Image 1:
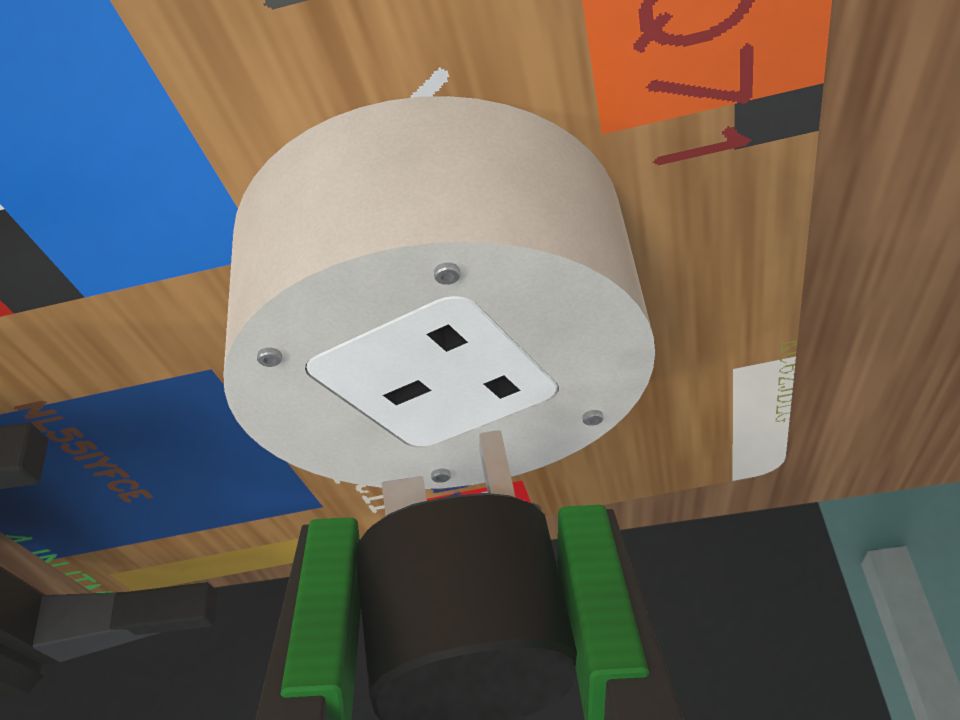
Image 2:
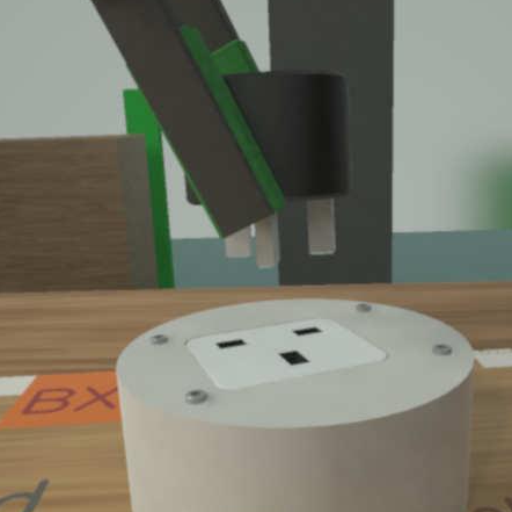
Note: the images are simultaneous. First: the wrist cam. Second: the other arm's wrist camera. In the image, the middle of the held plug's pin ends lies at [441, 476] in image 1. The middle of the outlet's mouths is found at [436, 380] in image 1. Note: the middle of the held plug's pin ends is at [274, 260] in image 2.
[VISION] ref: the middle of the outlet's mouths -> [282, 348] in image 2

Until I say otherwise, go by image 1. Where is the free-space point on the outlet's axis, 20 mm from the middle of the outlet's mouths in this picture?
[444, 464]
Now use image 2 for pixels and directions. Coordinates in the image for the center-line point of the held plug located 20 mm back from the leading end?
[269, 178]
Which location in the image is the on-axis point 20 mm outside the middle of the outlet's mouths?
[279, 272]
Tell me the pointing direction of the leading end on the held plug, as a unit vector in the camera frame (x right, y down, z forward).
[0.06, 0.98, 0.20]
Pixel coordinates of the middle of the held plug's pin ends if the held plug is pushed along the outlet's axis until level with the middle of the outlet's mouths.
[278, 349]
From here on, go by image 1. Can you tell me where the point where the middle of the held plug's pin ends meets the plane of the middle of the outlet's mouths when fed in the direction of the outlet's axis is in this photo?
[432, 377]
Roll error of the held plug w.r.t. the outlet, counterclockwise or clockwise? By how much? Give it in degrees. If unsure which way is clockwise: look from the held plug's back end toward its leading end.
30° clockwise
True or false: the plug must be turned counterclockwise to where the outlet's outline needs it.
True
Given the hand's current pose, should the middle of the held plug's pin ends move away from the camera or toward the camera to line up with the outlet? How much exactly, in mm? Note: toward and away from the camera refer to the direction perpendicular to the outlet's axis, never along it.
1.1 mm away
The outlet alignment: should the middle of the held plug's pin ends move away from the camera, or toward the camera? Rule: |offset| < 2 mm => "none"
none
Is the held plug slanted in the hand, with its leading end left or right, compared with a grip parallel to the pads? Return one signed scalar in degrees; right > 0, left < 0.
-6
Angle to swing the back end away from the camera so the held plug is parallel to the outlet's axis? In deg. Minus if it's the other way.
2
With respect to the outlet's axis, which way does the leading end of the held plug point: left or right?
left
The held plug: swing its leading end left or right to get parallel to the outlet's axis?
right
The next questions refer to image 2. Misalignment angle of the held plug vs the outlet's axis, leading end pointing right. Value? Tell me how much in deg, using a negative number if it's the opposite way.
1
